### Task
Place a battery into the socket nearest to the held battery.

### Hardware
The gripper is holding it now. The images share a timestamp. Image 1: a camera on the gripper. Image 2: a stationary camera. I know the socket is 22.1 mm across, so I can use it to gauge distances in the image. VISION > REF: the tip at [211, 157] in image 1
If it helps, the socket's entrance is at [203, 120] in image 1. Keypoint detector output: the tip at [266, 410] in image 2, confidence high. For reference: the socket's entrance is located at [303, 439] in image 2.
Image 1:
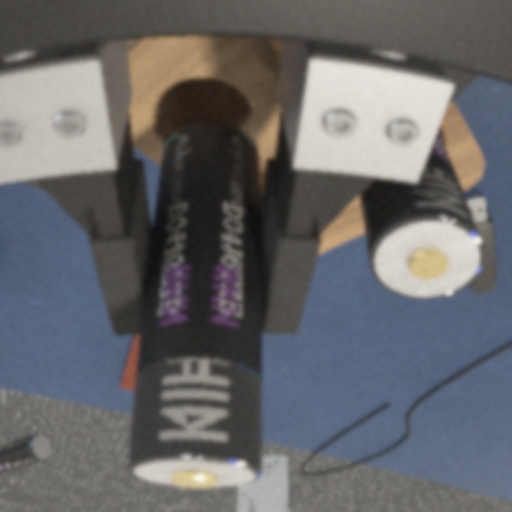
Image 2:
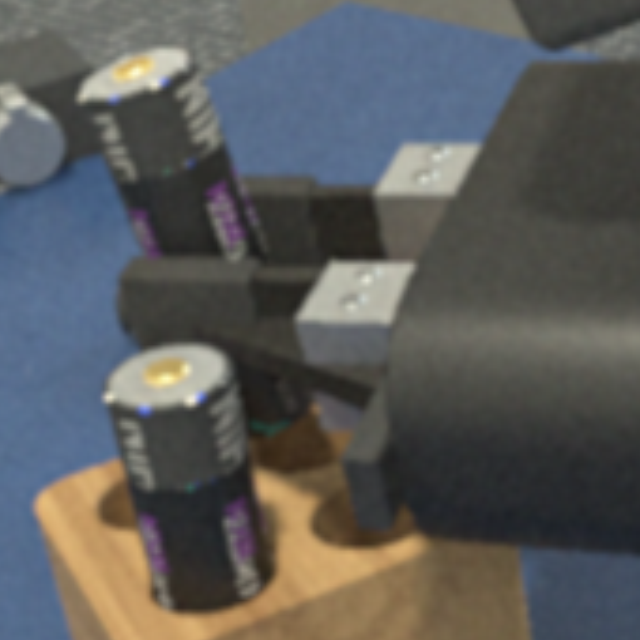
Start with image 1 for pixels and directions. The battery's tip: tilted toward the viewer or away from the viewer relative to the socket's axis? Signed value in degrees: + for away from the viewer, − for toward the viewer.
-7
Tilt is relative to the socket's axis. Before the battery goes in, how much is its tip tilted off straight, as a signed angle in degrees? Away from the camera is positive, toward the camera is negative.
-7°
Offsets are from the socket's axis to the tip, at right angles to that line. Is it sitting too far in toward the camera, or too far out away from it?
Too far out away from it
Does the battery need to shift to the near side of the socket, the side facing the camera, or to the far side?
near
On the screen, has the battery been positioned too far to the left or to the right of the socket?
It has been positioned too far to the right.
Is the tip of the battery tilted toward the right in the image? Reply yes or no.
no
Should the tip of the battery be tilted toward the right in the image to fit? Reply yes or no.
yes
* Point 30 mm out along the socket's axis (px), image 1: [186, 198]
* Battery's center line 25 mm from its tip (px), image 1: [206, 242]
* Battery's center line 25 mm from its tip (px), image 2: [222, 297]
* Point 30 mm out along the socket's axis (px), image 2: [276, 301]
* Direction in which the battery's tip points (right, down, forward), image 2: [0.28, 0.84, 0.46]
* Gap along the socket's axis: 7.8 mm
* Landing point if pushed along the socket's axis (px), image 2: [273, 444]
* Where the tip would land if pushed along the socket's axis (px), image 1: [214, 140]
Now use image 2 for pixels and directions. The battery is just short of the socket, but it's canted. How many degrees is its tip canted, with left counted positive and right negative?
-9°
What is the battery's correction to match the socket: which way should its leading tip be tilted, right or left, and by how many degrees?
Left, 9 degrees
